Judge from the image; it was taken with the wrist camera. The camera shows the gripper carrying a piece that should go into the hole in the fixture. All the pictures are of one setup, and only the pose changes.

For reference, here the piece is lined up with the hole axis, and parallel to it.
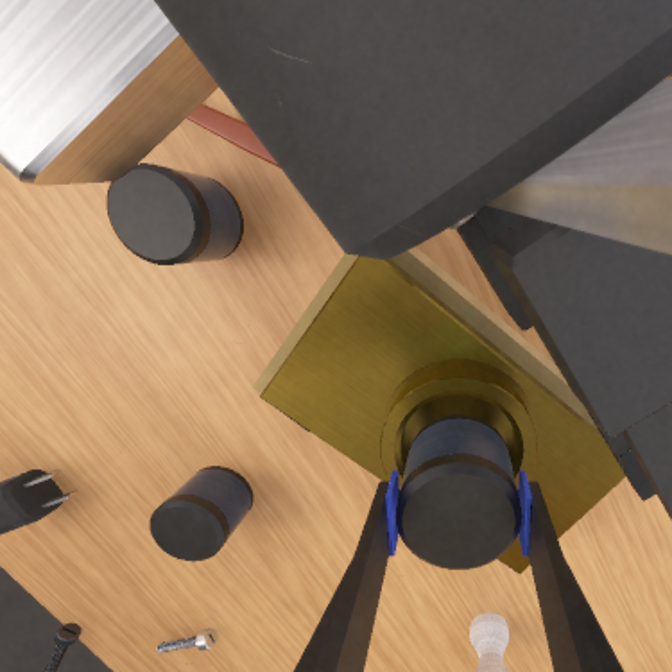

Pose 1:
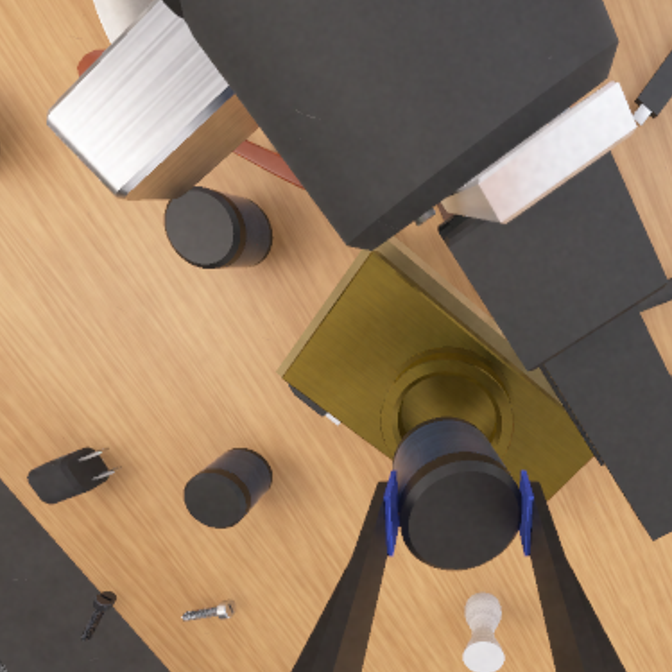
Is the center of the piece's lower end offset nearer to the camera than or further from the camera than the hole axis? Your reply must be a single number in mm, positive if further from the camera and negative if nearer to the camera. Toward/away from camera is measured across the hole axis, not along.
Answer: 0.2

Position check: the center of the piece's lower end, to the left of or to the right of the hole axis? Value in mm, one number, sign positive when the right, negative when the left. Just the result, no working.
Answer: 0.9
